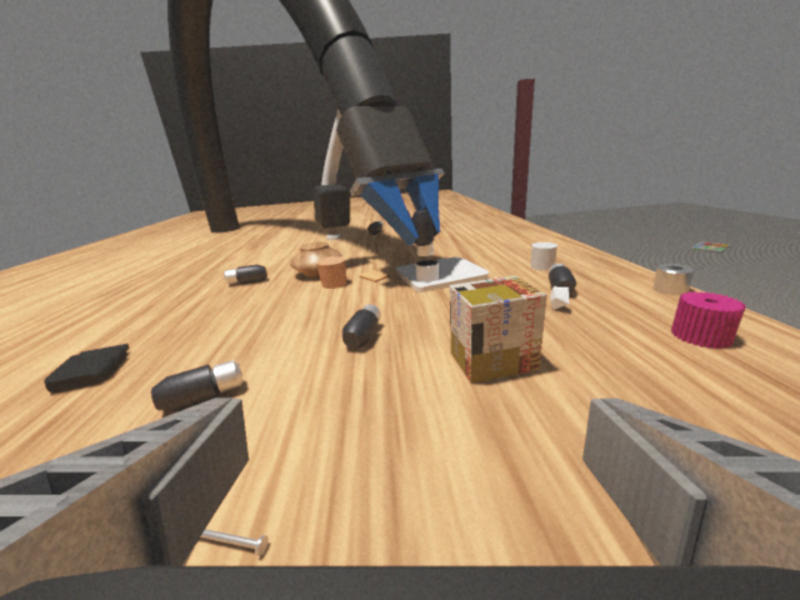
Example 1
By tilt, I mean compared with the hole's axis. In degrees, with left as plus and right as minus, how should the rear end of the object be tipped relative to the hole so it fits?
-4°

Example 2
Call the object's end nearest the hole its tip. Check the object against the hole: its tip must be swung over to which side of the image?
Left

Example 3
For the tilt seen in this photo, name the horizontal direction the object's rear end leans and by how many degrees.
Left, 4°
